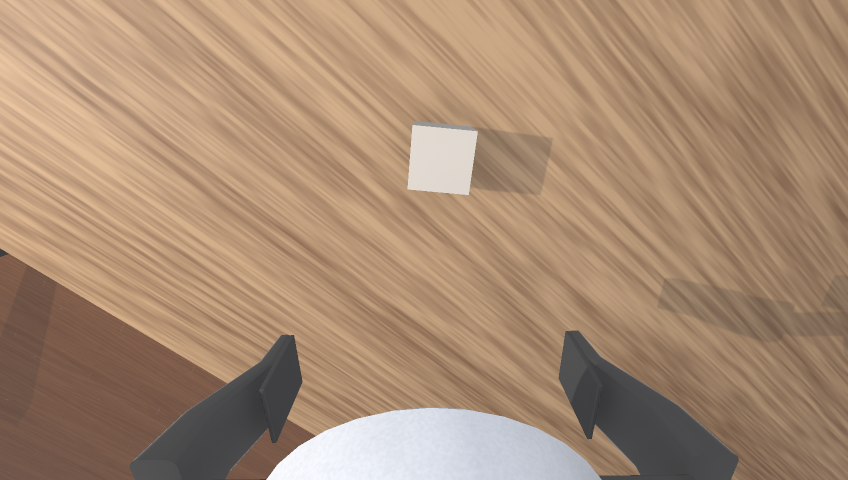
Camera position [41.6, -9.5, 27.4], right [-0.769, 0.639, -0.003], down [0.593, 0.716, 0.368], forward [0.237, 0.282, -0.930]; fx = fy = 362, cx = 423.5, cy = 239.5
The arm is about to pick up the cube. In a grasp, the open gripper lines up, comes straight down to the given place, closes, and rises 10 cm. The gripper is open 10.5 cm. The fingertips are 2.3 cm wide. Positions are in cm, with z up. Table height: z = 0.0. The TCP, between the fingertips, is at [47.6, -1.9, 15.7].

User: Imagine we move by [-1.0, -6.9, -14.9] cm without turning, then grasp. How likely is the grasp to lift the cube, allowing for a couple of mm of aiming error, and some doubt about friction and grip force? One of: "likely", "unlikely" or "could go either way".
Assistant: unlikely
